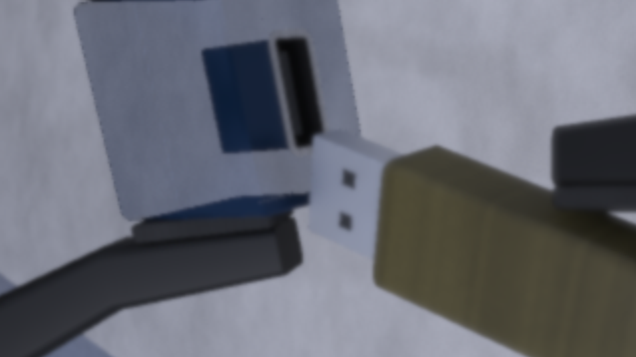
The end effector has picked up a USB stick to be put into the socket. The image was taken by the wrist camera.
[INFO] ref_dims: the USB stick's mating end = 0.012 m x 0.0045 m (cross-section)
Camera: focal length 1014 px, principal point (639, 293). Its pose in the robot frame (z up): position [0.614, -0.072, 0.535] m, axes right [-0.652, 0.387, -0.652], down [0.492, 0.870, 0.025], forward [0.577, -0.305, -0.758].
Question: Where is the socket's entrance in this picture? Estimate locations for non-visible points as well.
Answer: (300, 92)

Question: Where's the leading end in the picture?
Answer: (323, 179)

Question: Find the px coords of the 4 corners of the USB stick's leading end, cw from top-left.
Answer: (312, 134), (340, 127), (333, 220), (306, 230)

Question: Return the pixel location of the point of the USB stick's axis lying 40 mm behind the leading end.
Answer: (615, 306)

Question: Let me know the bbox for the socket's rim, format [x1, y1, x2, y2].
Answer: [273, 36, 326, 149]

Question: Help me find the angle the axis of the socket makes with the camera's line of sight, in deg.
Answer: 45.7 degrees

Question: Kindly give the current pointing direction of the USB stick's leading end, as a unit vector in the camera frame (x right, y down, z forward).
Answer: [-0.87, -0.37, 0.34]

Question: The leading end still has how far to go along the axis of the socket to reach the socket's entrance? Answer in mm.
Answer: 2.9 mm

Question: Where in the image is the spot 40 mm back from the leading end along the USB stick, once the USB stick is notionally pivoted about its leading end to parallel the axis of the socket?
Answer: (625, 162)

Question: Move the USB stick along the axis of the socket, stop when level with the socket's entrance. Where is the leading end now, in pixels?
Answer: (304, 180)

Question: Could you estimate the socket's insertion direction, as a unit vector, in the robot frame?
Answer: [0.84, -0.49, 0.24]

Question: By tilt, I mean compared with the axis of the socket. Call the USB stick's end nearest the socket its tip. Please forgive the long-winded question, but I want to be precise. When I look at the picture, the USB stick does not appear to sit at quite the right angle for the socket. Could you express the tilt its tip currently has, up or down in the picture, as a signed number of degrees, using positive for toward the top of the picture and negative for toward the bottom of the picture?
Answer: +21.7°

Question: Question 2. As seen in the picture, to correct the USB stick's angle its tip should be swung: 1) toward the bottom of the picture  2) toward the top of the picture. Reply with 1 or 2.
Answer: 1

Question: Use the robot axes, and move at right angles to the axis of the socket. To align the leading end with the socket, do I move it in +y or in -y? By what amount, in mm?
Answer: -y, 8.8 mm

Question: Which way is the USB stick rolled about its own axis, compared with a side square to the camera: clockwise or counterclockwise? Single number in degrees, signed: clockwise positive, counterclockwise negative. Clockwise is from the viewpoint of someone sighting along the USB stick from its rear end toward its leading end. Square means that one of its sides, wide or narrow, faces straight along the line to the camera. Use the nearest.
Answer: -29.5

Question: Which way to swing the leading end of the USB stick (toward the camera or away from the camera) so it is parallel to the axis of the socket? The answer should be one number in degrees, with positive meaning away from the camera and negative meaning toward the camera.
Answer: 1.0

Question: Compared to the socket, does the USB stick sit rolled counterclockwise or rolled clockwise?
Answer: counterclockwise

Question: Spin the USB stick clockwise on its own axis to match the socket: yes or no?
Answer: yes

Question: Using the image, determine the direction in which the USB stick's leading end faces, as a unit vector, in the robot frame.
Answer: [0.58, -0.76, 0.30]
